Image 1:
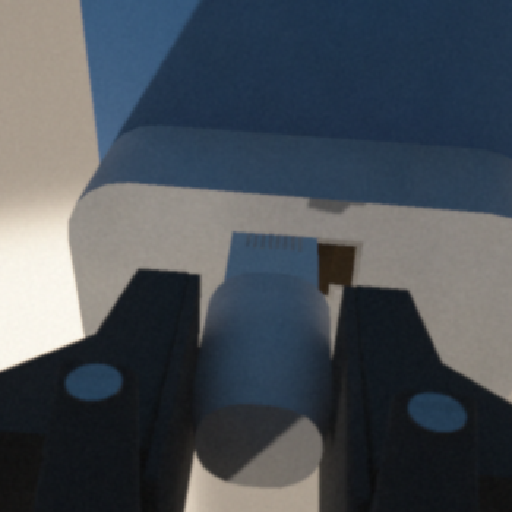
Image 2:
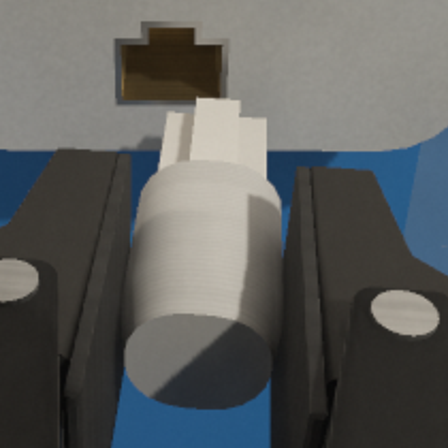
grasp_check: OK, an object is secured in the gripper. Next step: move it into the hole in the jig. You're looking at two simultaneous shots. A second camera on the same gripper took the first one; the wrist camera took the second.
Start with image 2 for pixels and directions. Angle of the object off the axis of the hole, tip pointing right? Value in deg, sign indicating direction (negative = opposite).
+5
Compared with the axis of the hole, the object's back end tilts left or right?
Left
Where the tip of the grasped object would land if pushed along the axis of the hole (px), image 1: (278, 228)
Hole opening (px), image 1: (312, 262)
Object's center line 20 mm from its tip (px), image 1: (266, 342)
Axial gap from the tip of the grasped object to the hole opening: 6.7 mm
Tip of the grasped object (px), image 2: (215, 138)
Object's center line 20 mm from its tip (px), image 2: (207, 240)
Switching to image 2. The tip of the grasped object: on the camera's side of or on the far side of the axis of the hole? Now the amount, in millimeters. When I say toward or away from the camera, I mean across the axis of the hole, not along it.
5.8 mm to the far side
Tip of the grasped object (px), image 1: (273, 254)
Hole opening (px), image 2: (171, 72)
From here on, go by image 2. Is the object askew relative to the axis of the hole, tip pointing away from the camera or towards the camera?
Towards
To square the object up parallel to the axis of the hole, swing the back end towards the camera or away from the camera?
Towards
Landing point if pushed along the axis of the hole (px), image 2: (213, 113)
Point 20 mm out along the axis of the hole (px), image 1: (299, 351)
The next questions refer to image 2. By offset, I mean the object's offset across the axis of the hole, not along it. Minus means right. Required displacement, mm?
4.9 mm
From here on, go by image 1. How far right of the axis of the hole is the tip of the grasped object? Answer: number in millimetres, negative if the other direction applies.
-5.8
